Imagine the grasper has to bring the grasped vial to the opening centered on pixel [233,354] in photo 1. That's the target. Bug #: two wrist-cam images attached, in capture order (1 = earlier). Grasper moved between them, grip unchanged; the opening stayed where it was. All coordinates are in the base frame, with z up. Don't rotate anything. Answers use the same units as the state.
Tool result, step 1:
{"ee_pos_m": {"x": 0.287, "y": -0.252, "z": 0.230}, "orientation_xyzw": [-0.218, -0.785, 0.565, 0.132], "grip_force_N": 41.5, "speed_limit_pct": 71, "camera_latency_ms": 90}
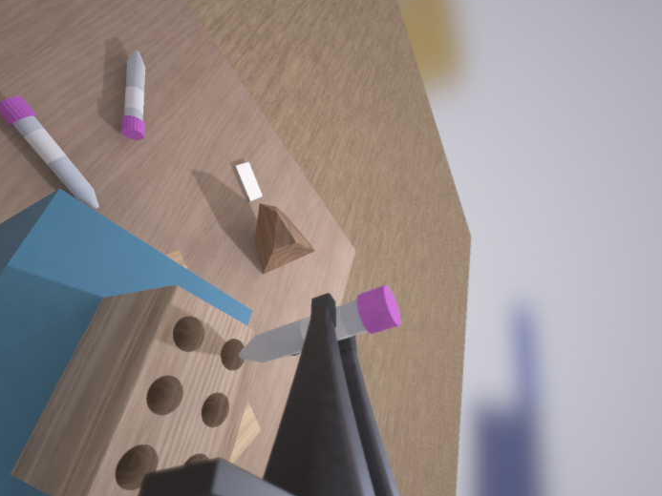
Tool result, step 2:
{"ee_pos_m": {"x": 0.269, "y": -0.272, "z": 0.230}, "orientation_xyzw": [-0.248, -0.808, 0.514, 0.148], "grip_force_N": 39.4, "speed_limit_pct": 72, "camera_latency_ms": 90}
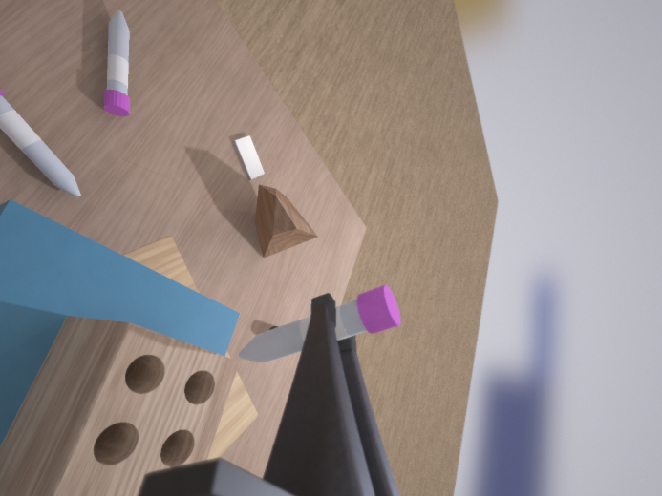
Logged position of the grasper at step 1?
{"x": 0.287, "y": -0.252, "z": 0.230}

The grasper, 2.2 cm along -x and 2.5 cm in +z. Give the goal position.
{"x": 0.247, "y": -0.272, "z": 0.255}
